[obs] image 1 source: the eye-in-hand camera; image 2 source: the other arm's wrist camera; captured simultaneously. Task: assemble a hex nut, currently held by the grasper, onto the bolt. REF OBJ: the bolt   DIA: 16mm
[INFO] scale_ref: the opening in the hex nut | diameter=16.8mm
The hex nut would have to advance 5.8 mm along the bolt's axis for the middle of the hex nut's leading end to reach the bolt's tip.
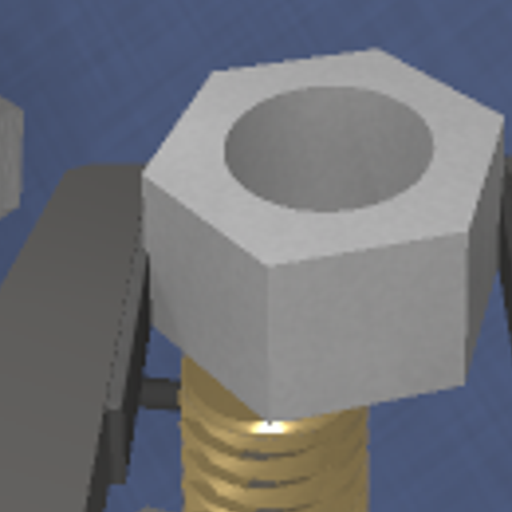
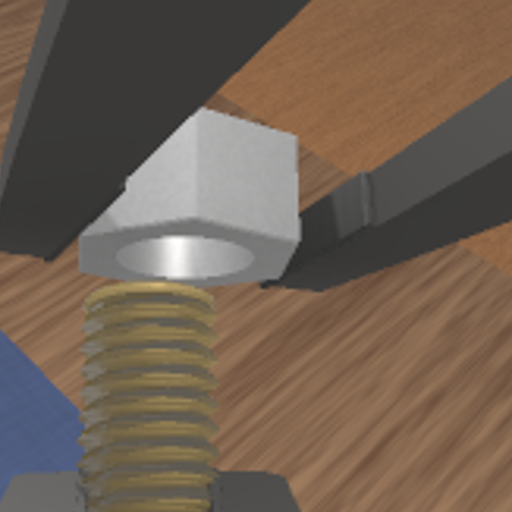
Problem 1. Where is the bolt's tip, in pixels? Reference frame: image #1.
(274, 358)
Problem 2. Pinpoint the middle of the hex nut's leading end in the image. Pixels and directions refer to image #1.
(329, 291)
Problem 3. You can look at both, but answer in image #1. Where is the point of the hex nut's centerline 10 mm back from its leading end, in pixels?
(329, 184)
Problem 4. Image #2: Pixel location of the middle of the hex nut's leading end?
(184, 258)
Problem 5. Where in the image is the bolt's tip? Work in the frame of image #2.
(149, 300)
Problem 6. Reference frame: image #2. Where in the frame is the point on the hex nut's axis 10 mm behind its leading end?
(185, 181)
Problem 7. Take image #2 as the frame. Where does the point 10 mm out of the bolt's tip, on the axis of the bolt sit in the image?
(150, 220)
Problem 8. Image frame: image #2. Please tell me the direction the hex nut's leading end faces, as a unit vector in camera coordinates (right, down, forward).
[-0.01, 0.90, -0.44]
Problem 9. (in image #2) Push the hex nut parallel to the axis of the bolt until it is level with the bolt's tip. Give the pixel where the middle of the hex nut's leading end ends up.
(185, 305)
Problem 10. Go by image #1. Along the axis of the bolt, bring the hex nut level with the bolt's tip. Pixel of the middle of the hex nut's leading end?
(330, 353)
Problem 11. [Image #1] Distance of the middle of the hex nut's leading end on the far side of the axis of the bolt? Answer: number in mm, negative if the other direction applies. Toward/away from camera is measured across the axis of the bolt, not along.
0.3
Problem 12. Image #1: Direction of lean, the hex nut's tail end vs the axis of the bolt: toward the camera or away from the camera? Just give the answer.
toward
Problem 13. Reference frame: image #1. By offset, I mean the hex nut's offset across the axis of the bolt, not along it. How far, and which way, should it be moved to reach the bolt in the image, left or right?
4.6 mm left
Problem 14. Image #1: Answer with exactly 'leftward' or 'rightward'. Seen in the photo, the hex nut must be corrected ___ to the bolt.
leftward
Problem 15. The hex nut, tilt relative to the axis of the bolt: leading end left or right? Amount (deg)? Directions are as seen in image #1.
0 degrees
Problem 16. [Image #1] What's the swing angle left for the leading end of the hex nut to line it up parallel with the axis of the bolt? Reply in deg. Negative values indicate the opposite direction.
0
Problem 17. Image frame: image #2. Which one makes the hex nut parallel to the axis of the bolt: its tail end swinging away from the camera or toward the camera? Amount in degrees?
away, 2 degrees
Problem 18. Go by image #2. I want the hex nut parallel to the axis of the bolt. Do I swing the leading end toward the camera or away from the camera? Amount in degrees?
toward, 2 degrees
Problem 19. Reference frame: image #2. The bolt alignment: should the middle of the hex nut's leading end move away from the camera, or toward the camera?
toward
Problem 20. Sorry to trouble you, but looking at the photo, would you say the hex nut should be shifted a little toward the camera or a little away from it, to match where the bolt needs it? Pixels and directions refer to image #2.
toward
